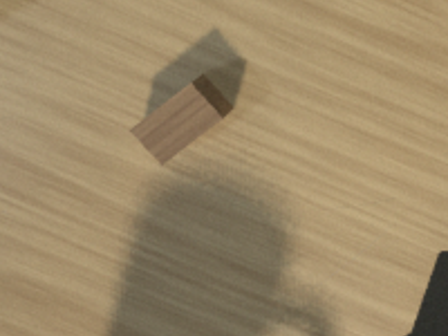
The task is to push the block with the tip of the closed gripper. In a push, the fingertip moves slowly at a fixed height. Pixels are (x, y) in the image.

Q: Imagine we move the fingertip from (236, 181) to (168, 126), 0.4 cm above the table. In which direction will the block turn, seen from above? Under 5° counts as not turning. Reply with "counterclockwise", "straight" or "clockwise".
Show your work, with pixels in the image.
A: In the image, it goes mostly left.
The center of mass is at (182, 119).
The push's line passes below the center of mass.
Pushing left, below the center of mass, turns it clockwise.
Answer: clockwise
